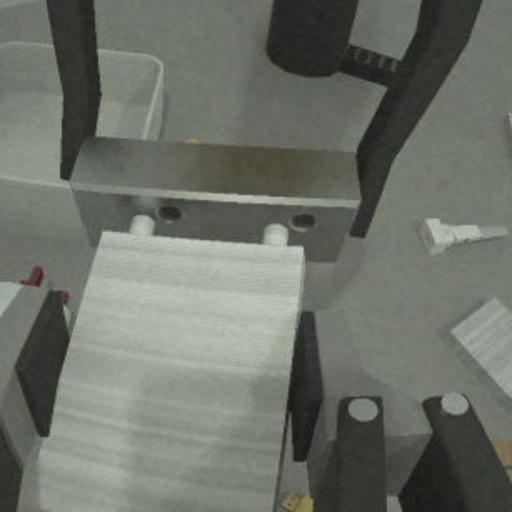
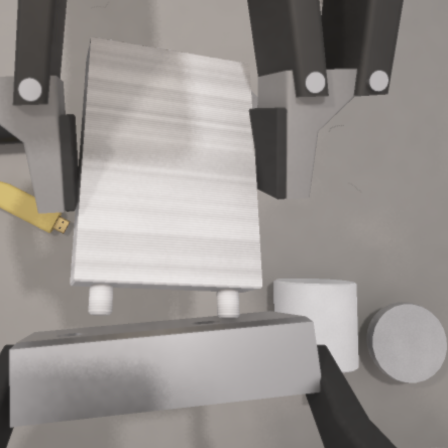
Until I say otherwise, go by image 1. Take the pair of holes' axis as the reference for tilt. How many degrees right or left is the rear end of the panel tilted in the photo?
5° left.
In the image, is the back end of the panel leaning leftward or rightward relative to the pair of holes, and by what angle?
Leftward, 5°
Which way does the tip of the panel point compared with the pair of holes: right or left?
Right
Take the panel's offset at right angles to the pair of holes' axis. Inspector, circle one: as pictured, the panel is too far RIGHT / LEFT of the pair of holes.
Left
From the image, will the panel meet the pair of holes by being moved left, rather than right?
No
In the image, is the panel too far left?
Yes
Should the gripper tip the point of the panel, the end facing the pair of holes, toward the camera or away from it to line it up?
Away from it
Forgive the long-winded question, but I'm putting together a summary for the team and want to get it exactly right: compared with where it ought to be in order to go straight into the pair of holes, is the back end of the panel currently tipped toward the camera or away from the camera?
Away
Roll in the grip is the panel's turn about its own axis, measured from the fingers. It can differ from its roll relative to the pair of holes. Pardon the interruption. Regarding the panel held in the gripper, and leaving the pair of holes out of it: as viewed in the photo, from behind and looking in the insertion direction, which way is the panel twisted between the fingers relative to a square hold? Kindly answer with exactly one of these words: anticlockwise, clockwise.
anticlockwise
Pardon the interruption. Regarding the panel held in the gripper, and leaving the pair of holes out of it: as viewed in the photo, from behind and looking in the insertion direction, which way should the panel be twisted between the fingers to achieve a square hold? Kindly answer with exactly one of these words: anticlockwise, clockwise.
clockwise
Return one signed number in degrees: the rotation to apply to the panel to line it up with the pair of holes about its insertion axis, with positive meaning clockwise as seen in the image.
9
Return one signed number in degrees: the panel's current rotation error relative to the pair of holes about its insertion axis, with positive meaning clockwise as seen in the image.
-9
